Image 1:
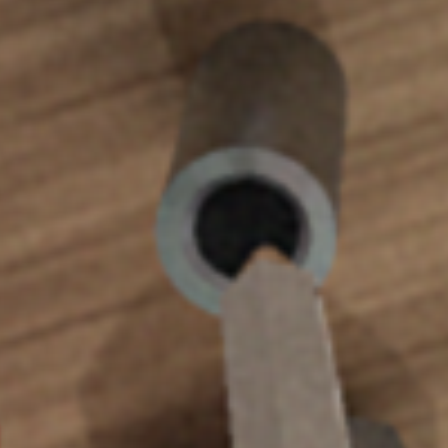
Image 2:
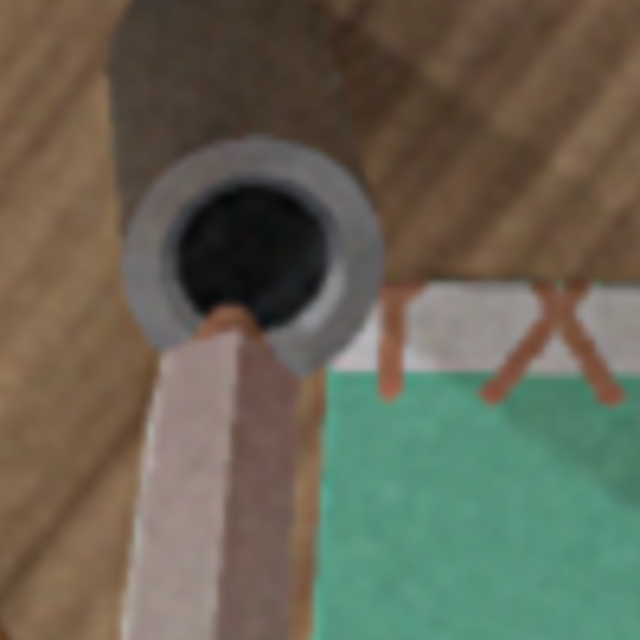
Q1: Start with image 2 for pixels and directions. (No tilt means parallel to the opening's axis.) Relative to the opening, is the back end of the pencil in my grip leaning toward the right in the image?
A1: No

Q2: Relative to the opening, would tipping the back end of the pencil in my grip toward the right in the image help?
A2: Yes

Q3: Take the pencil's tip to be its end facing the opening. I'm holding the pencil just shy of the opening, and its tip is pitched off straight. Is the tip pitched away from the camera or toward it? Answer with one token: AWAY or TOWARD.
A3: TOWARD

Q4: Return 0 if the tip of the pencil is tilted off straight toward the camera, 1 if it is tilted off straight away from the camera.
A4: 0

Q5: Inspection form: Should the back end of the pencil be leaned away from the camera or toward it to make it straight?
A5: The back end should be leaned 2° toward the camera.

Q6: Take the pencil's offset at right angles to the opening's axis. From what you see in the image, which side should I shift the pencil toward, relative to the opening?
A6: The right

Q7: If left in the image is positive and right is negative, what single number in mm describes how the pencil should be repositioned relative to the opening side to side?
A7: -1.6 mm

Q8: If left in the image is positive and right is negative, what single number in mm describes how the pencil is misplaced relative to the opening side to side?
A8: +1.6 mm

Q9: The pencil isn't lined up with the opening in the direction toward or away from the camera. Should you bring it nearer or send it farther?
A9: Nearer
